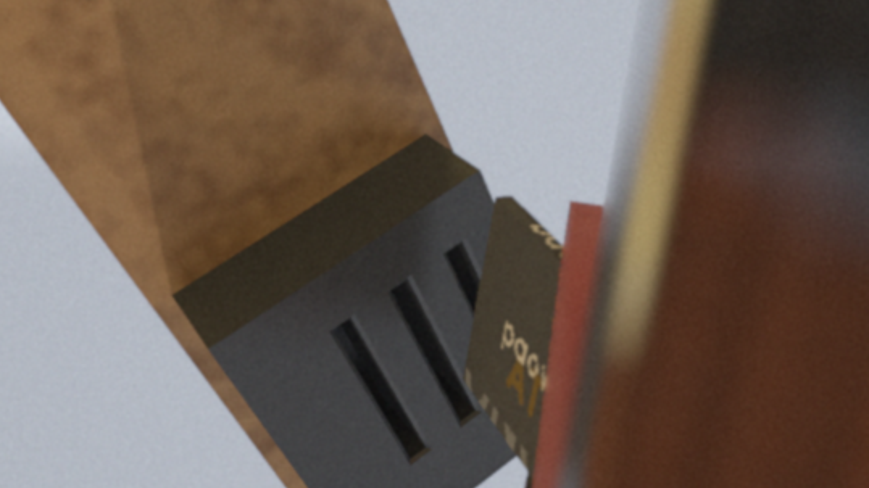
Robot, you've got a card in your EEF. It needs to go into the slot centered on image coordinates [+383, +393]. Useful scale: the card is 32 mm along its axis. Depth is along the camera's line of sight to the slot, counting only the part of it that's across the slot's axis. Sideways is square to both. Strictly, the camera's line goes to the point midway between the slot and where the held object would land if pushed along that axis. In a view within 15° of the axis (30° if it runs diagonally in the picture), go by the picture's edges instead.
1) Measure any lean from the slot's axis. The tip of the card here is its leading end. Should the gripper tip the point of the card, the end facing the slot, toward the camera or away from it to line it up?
Toward the camera
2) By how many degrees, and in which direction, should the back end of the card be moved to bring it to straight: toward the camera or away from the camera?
2°, away from the camera
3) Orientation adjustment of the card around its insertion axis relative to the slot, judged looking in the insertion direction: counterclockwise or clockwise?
counterclockwise
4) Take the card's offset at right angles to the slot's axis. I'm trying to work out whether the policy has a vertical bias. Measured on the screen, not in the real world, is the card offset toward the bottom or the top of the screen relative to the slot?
Top
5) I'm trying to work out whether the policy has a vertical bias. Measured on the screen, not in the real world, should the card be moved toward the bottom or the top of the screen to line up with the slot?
Bottom
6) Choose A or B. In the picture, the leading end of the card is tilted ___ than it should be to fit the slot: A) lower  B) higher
B
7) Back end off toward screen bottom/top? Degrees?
Toward screen bottom, 7°
